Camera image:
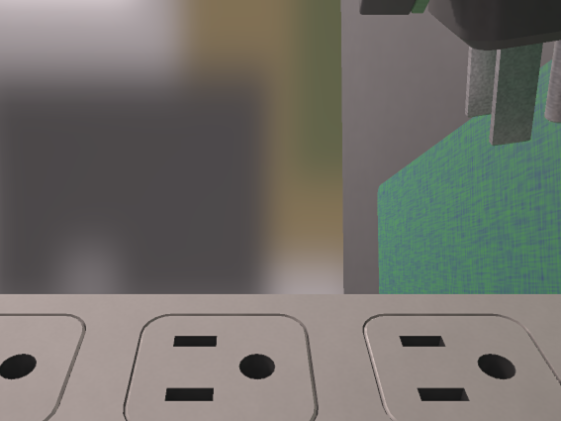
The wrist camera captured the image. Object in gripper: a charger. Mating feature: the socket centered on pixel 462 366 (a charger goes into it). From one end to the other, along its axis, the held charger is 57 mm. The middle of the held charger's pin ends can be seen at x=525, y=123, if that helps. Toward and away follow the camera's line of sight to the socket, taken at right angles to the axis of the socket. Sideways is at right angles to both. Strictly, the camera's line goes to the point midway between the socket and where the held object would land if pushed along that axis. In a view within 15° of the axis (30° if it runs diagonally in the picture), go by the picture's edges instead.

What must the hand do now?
Swing the charger's tail end 7° right and 6° farther from the camera, pivoting on its tip. Shift the charger 28.8 mm closer to the camera. Then slide it straight in.
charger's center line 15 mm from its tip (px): x=535, y=38
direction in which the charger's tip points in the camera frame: [0.15, 0.82, 0.55]
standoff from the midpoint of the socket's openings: 33.7 mm
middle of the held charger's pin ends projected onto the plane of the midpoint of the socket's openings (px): x=483, y=278
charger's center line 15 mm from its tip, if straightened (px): x=548, y=36
